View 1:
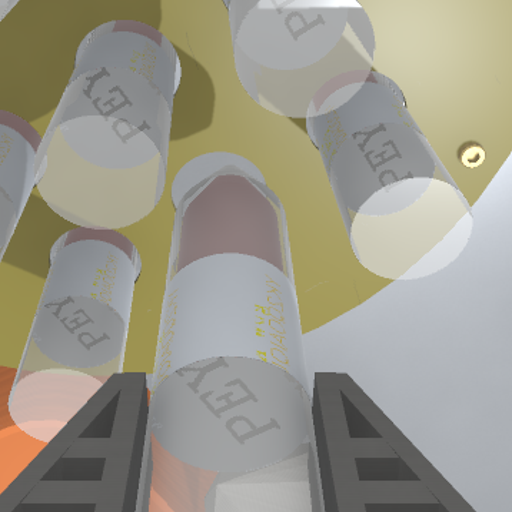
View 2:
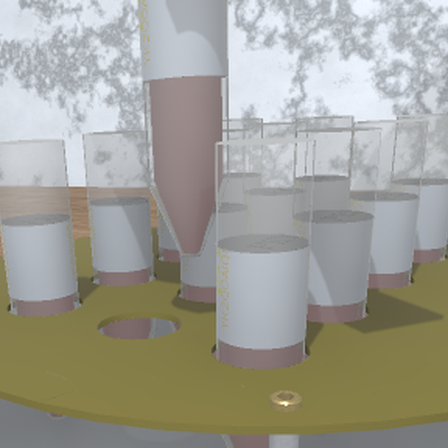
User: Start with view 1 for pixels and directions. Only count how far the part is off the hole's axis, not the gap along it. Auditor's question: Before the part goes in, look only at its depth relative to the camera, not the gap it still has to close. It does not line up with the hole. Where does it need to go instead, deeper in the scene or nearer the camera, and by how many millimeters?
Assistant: Deeper in the scene, 12.7 mm

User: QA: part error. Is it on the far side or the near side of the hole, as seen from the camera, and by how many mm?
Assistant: Near side, 12.7 mm

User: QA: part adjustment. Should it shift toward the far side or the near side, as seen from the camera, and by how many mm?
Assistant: Far side, 12.7 mm

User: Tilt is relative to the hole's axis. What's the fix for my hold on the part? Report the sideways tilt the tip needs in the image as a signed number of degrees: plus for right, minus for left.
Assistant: -2°

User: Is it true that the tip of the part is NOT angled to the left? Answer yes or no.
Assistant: yes

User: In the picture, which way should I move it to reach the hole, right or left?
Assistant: left

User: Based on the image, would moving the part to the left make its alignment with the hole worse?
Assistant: No

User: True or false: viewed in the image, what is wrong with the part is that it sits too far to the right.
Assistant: True
